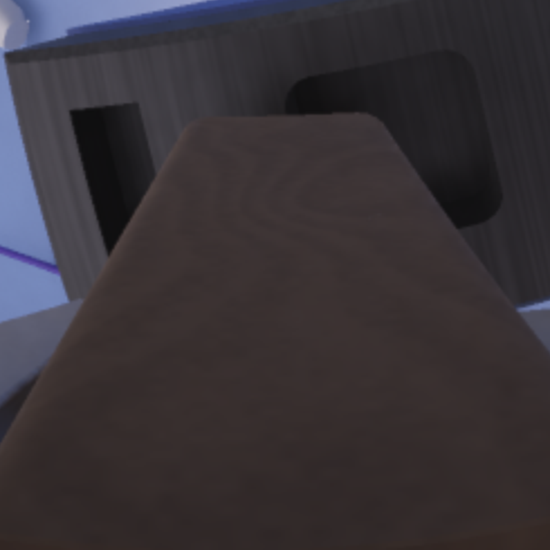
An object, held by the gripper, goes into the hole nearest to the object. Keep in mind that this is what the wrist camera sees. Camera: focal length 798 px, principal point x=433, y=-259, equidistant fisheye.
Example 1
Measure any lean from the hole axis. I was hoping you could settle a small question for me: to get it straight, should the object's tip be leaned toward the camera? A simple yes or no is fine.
Yes
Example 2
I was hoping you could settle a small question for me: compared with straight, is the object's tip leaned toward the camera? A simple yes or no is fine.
No
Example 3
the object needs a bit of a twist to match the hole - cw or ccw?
ccw
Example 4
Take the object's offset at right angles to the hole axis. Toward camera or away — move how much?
5.3 mm toward the camera.
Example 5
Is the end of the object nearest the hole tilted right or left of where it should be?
left
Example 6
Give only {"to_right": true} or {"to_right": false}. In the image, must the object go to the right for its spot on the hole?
{"to_right": true}
